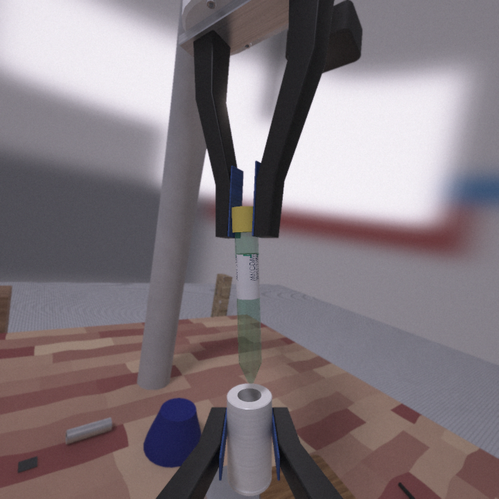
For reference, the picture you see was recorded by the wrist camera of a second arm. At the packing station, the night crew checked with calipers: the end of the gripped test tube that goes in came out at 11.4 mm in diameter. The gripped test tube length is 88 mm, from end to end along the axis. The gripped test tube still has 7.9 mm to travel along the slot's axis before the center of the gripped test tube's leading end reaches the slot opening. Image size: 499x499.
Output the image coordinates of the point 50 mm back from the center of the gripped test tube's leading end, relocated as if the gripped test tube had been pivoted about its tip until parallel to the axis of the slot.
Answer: [250, 283]
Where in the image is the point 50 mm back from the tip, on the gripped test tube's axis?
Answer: [247, 283]
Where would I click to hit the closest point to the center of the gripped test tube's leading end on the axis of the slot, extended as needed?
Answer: [249, 379]
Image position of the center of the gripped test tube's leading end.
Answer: [250, 382]
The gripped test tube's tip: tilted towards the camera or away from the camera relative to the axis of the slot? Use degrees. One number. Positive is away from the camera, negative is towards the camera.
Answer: 1
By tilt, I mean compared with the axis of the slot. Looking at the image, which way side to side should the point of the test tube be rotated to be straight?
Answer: Left
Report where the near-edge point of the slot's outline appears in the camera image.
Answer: [249, 402]
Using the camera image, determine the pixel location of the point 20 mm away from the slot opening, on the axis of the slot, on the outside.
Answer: [249, 356]
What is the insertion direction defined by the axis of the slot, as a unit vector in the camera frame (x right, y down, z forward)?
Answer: [0.00, 1.00, 0.04]
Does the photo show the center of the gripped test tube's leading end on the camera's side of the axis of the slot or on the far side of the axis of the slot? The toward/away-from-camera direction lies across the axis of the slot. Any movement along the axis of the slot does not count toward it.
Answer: Camera's side
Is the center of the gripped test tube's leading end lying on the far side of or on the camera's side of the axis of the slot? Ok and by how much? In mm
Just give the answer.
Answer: Camera's side, 2 mm
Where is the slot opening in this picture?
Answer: [249, 394]
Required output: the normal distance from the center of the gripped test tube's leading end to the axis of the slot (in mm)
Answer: 2 mm
